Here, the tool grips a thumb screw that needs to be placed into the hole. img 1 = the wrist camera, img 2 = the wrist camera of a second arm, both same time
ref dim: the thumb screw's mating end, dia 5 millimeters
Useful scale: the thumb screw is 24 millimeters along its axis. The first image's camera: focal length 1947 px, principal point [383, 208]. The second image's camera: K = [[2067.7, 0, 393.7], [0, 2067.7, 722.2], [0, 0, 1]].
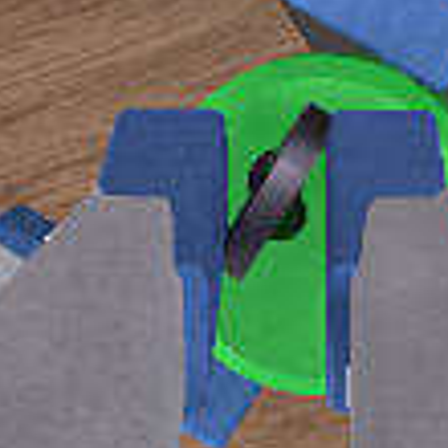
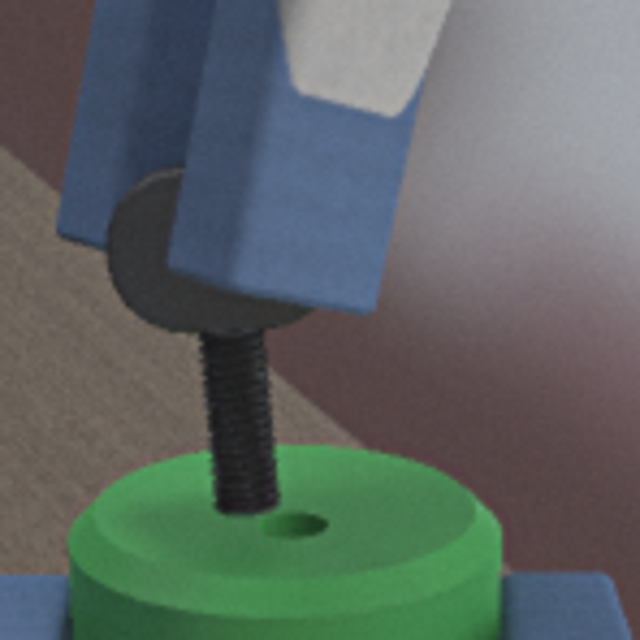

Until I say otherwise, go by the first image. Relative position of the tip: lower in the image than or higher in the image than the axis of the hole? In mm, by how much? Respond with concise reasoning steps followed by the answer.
Tip at [276, 175], hole at [279, 213]
Gap along the axis ≈ 2.2 mm
Pushed straight in, it lands at [278, 173]
Its miss has a component of 40.5 px toward the top of the picture
Scale that way ≈ 10.62 px/mm
Offset = 40.5 / 10.62 = 3.8 mm
Final answer: 3.8 mm higher
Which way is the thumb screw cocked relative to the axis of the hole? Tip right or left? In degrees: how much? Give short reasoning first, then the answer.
Tip at [276, 175]
20 mm back along its center line: [273, 192]
If it were straight, that would be at [252, 198]
The difference has a component of 21.1 px right
At about 12.12 px/mm, that's 21.1 / 12.12 = 1.7 mm
Its rear end leans asin(1.7 / 20) = 5° that way, so its tip points left
Final answer: 5° left
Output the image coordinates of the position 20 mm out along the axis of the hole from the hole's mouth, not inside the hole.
[256, 241]
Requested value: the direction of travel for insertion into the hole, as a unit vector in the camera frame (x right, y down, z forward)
[0.04, -0.11, 0.99]
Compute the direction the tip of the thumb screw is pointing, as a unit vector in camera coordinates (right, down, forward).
[-0.04, -0.09, 1.00]
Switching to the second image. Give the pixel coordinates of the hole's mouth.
[293, 525]
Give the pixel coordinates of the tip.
[247, 507]
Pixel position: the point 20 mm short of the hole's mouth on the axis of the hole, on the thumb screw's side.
[289, 252]
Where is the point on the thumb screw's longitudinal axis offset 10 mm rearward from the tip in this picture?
[235, 369]
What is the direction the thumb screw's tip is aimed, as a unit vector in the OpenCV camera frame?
[0.06, 0.92, 0.39]
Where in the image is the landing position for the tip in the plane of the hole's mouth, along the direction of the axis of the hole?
[248, 535]
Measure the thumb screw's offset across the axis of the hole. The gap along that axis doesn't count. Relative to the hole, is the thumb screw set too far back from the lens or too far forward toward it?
Too far forward toward the lens, 2.0 mm.
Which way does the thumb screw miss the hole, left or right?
left
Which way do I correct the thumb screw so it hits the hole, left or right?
right
